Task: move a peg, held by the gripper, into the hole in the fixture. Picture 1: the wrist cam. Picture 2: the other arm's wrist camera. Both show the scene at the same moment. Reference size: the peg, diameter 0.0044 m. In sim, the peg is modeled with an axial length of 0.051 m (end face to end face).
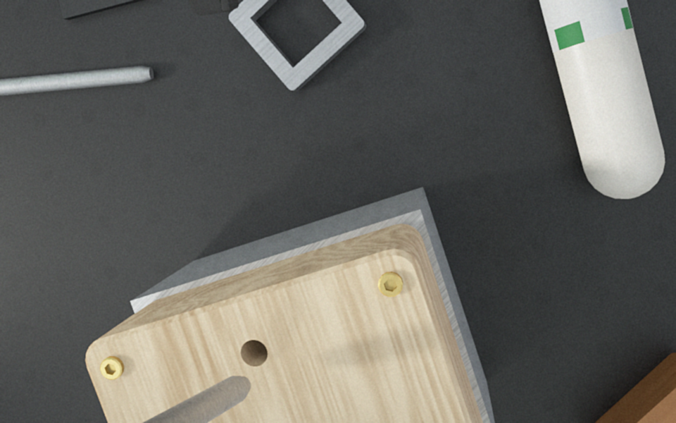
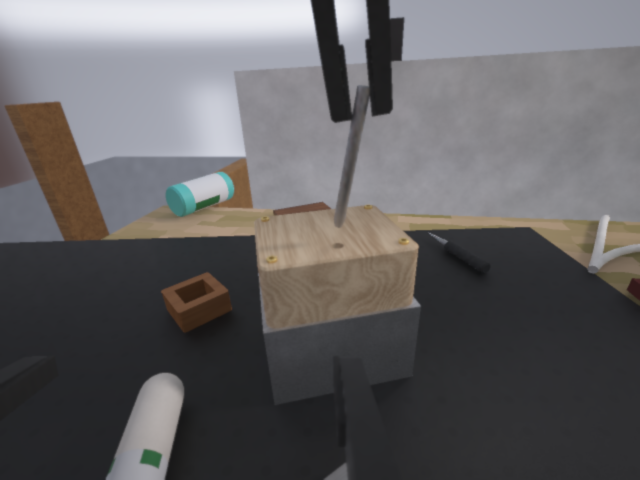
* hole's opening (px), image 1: (254, 353)
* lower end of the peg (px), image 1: (242, 385)
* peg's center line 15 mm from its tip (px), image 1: (197, 410)
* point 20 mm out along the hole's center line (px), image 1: (220, 398)
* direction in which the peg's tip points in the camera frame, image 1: [0.31, -0.02, 0.95]
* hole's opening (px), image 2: (337, 245)
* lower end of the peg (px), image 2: (338, 225)
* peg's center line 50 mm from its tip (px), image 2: (363, 89)
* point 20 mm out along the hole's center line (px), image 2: (336, 198)
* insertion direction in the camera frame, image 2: [0.05, 0.89, 0.45]
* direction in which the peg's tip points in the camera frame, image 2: [-0.12, 0.81, 0.57]
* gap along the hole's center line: 7.6 mm
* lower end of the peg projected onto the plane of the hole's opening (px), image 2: (338, 242)
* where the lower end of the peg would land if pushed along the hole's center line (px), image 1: (253, 368)
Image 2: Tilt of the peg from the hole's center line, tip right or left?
left
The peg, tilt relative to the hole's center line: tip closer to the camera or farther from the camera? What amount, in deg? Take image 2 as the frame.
farther, 8°
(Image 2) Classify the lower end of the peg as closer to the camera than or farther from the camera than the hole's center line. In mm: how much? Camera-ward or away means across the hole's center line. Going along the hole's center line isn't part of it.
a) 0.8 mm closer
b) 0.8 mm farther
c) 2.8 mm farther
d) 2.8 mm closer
c
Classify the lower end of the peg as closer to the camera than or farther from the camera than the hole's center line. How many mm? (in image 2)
farther, 2.8 mm
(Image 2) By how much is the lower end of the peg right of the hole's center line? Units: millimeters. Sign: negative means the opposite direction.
0.3
